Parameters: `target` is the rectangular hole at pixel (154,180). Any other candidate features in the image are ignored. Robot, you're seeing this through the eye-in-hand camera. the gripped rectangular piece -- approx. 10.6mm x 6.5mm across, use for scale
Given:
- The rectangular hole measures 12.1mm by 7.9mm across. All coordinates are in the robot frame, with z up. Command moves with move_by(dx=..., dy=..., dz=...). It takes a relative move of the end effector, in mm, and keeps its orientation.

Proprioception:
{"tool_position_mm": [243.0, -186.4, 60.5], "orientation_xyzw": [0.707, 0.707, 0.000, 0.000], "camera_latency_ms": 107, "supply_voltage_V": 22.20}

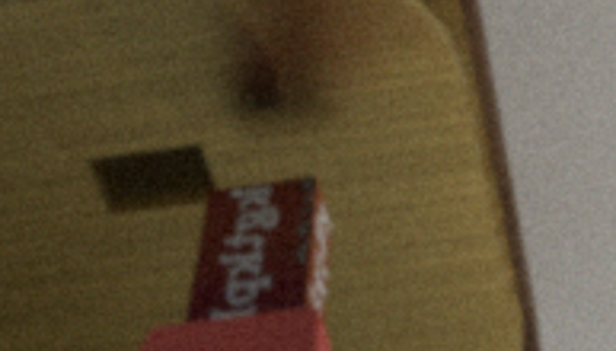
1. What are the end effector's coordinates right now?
[243.0, -186.4, 60.5]
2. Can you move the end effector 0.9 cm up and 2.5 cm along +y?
move_by(dx=0.0, dy=25.0, dz=9.0)
